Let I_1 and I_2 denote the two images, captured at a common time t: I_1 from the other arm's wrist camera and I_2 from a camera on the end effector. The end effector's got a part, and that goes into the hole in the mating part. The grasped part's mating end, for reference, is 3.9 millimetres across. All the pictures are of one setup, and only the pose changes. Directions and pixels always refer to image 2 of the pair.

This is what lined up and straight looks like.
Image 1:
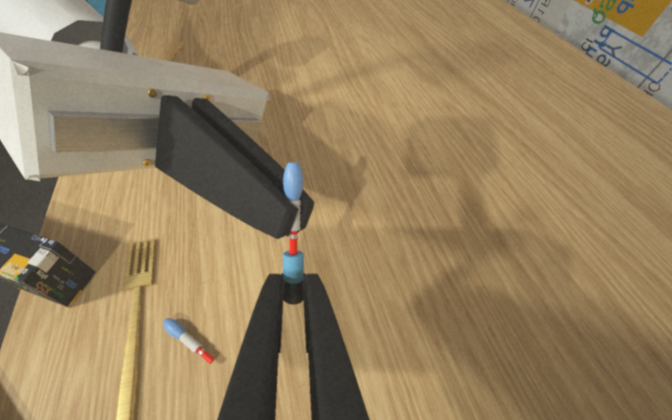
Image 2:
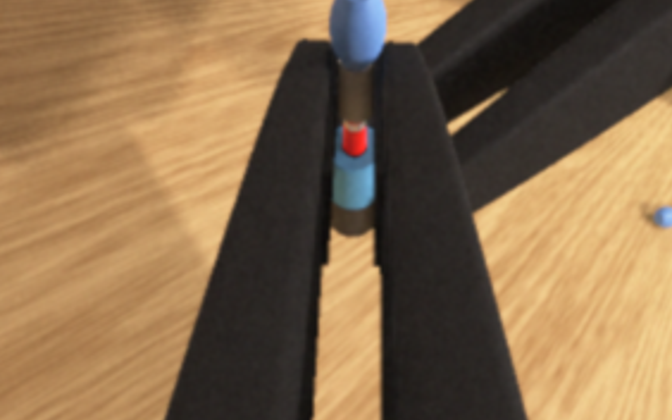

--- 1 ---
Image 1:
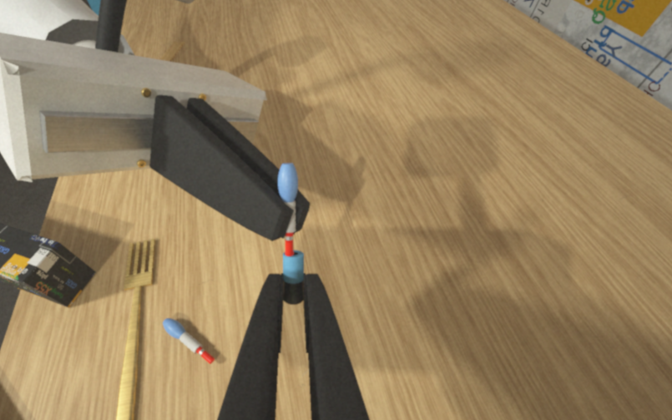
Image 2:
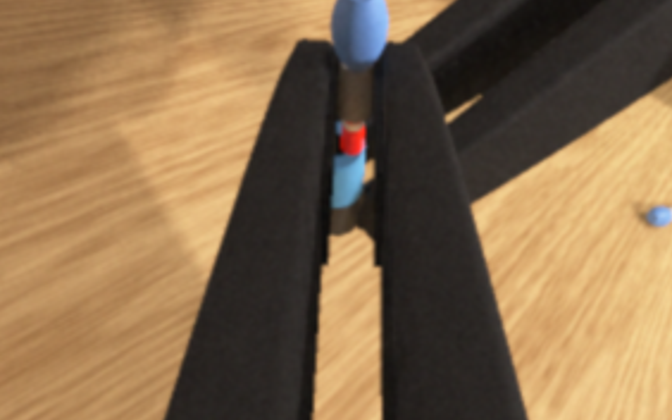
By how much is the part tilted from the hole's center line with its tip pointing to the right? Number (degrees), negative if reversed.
-1

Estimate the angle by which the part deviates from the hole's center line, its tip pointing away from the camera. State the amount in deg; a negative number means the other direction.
0
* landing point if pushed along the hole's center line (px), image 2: (352, 146)
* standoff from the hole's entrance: 0.2 mm

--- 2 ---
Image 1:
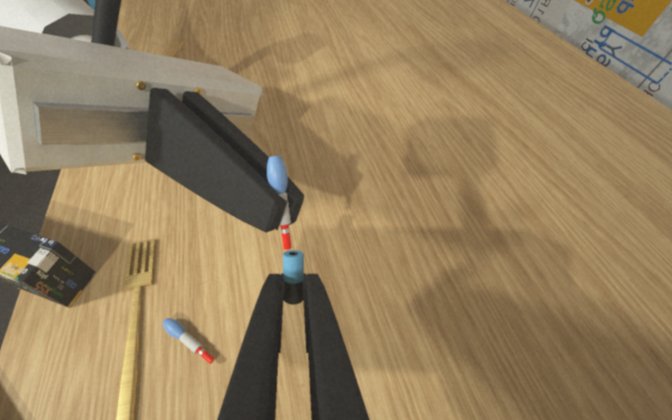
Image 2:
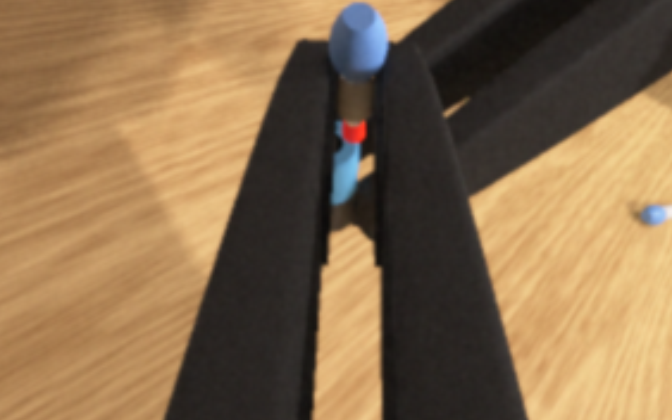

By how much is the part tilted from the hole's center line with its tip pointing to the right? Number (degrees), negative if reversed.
0

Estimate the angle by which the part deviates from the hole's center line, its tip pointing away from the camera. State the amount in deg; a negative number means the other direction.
10
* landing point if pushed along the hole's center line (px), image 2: (353, 144)
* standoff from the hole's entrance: 3.5 mm
